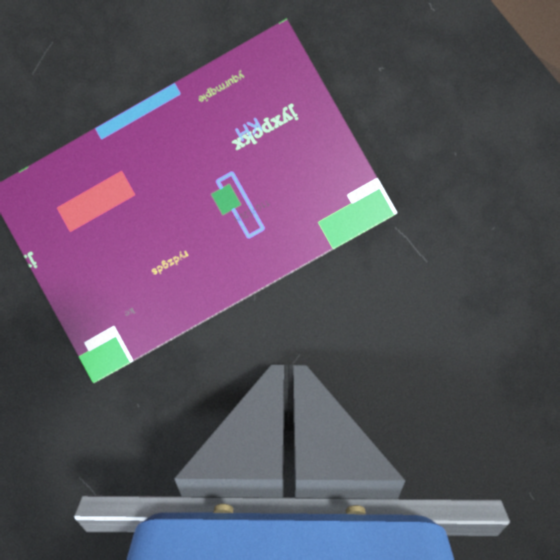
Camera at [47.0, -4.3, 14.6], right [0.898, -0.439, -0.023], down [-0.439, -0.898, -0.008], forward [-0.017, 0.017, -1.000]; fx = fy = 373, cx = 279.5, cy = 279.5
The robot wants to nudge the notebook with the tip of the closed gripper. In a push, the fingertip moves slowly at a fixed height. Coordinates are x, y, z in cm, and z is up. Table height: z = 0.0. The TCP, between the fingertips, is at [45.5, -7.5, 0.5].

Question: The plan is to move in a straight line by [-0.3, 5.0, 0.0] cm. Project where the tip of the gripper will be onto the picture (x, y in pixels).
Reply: [223, 259]

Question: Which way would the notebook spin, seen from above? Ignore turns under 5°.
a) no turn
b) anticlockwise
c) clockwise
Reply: a
